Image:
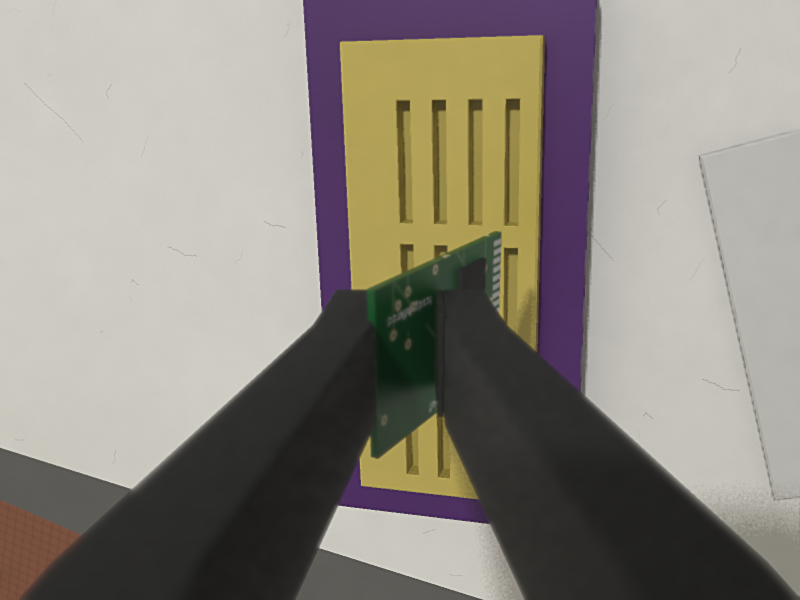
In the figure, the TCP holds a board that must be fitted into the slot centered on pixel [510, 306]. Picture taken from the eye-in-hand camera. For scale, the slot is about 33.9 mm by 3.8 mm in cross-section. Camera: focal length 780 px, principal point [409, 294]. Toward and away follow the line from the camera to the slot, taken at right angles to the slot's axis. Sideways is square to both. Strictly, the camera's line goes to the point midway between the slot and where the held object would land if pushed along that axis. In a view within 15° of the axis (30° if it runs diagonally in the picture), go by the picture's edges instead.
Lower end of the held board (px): [496, 299]
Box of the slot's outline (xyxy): [502, 247, 517, 362]
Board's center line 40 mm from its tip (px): [405, 356]
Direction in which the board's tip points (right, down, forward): [0.51, -0.26, 0.82]
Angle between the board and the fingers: 31°
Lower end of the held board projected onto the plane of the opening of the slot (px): [518, 255]
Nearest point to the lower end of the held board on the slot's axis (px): [487, 359]
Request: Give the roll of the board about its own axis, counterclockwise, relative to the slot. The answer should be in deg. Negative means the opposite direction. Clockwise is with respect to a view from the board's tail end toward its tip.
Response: -1
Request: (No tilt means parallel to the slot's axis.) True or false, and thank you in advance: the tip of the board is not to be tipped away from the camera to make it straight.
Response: False
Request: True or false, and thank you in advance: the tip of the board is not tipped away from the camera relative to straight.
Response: True
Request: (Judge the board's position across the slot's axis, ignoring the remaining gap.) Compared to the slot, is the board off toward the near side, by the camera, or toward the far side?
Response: Toward the near side, 15 mm.
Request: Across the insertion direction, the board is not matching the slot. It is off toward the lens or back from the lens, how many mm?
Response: Toward the lens, 15 mm.
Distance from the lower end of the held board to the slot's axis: 15 mm
